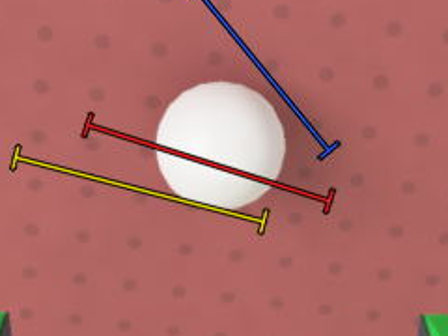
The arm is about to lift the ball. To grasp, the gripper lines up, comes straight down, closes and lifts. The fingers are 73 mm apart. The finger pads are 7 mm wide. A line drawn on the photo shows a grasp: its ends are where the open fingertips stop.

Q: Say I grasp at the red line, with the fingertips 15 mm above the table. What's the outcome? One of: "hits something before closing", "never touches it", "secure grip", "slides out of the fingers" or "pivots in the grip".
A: secure grip
